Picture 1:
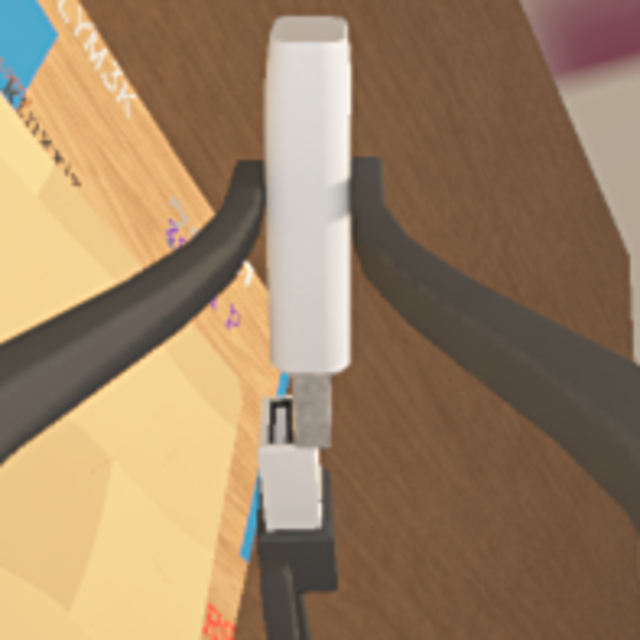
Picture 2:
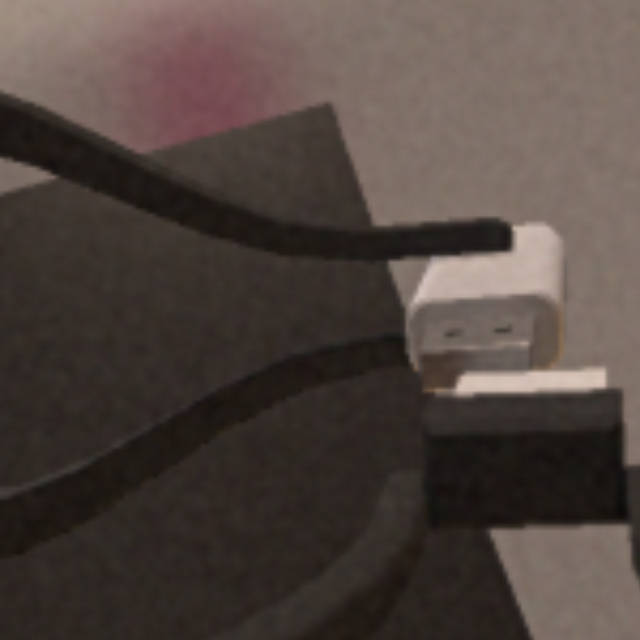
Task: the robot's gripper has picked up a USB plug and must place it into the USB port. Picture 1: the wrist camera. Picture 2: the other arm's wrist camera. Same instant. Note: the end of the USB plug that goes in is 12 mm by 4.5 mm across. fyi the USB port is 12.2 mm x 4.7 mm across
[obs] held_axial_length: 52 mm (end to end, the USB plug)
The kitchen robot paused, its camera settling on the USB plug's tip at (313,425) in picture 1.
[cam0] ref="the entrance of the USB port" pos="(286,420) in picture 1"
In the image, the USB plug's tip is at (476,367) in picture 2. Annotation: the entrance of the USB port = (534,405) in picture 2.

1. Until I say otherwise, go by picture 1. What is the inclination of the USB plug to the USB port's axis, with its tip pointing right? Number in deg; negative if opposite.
-2.8
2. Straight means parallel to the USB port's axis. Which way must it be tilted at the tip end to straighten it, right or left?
right
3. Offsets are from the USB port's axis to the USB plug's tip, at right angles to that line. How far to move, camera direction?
6.1 mm away from the camera.
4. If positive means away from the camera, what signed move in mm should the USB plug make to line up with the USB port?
+6.1 mm
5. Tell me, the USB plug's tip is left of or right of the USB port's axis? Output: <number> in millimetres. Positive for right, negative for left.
3.4
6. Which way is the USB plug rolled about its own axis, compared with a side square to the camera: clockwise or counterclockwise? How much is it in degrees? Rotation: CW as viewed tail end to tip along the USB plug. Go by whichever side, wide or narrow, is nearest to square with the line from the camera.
2.5 degrees clockwise
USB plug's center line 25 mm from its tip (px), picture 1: (309,249)
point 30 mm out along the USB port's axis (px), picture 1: (269,214)
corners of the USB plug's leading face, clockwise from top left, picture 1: (297,403), (331,403), (329,449), (293,449)
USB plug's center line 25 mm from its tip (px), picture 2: (491,307)
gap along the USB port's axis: 2.5 mm
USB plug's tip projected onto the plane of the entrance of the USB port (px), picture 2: (475,372)
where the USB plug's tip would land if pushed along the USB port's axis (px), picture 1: (314,441)
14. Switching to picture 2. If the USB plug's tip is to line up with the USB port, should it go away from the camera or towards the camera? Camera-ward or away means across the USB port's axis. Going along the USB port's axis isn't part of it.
away
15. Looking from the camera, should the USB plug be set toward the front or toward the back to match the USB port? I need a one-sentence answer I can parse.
It should be set toward the back.
